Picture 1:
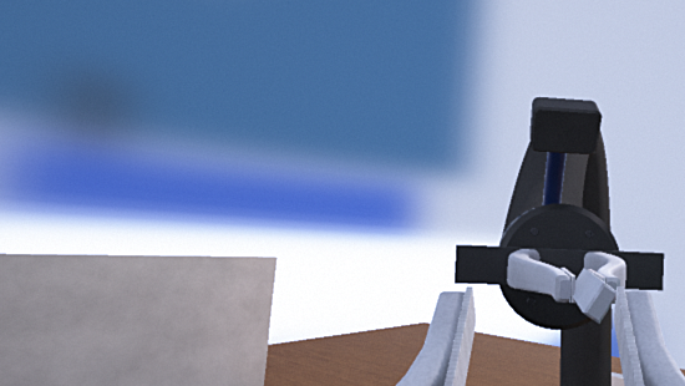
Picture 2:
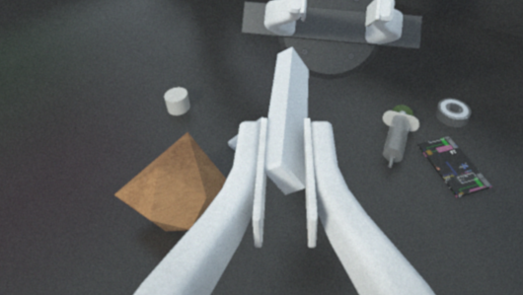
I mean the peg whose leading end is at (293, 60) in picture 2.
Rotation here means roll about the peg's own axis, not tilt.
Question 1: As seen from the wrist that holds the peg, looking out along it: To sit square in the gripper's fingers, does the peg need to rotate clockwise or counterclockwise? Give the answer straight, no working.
Clockwise
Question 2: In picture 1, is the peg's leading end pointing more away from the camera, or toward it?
Toward
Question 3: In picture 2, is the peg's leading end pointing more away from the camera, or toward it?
Away
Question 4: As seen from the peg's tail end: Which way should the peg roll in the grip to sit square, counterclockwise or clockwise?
Clockwise
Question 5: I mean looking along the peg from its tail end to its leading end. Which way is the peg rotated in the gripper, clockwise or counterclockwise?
Counterclockwise
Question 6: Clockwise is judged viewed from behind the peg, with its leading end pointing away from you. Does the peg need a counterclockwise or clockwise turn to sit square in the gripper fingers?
Clockwise
